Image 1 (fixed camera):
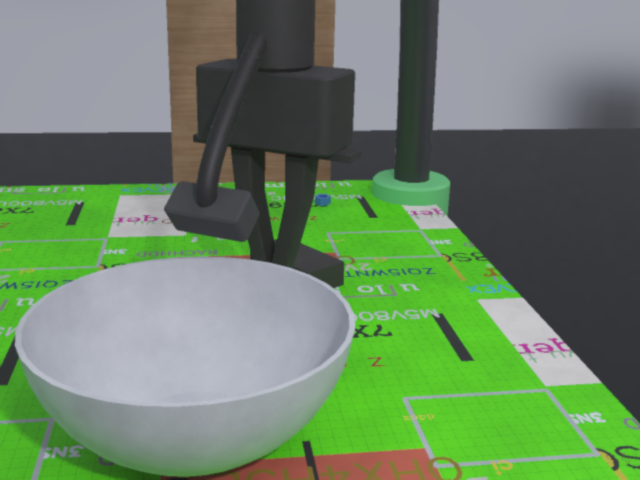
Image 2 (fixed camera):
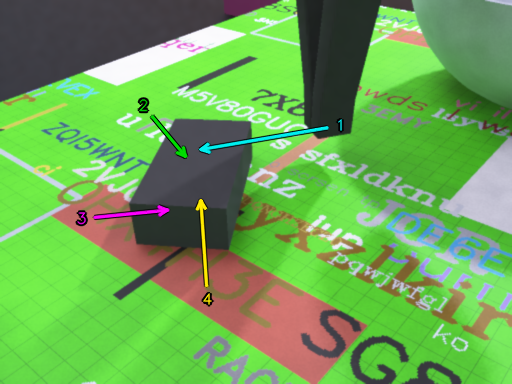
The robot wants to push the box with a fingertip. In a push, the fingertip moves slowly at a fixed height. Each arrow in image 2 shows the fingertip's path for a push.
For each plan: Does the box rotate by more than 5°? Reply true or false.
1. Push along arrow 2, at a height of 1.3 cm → true
